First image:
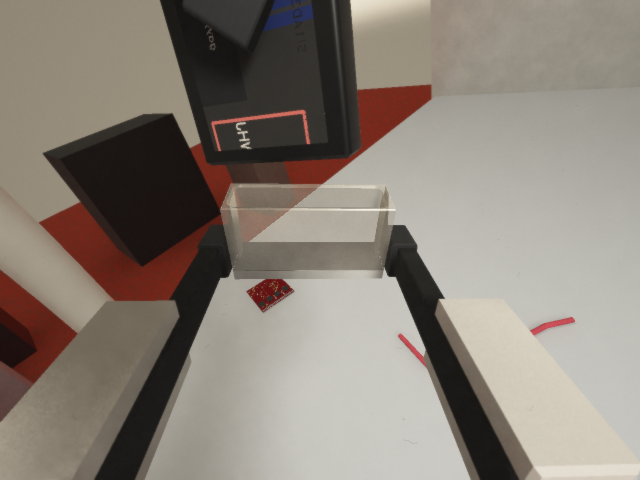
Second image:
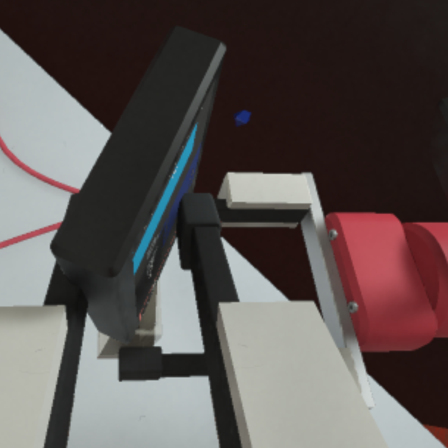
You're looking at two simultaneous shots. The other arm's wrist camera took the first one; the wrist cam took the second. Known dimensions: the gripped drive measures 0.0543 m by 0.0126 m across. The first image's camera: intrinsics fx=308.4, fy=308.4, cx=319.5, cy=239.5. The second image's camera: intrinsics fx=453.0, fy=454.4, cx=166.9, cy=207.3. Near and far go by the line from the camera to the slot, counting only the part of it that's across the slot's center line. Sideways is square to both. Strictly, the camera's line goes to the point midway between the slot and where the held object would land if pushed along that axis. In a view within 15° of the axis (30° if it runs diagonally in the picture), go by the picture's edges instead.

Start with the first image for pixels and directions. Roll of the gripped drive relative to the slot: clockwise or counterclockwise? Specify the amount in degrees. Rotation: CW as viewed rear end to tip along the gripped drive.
24° clockwise
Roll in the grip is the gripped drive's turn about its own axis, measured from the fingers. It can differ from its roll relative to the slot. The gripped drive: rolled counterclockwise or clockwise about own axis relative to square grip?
Clockwise
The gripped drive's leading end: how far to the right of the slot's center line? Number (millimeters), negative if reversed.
-9.8
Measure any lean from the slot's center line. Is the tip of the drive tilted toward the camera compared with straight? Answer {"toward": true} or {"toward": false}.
{"toward": true}
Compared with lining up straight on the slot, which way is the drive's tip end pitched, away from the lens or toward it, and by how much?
Toward the lens, 14°
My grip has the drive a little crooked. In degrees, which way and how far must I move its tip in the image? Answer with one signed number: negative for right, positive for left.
8°
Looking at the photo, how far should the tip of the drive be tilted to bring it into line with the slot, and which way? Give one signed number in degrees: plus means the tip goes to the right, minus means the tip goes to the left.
-8°
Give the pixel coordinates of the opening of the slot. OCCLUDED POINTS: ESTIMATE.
(309, 195)
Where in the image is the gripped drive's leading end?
(279, 158)
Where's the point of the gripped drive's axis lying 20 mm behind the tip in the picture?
(267, 93)
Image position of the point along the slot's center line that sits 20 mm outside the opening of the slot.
(309, 141)
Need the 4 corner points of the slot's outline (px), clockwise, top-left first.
(235, 185), (381, 186), (389, 206), (227, 205)
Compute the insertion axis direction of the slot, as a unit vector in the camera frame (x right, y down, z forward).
[-0.02, 0.78, 0.62]
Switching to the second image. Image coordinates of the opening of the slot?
(136, 257)
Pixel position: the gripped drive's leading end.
(145, 265)
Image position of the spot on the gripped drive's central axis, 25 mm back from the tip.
(146, 241)
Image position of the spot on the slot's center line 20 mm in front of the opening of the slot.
(148, 232)
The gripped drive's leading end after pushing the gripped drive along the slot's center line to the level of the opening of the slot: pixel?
(136, 280)
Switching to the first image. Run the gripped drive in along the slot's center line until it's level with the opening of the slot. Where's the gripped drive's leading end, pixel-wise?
(281, 195)
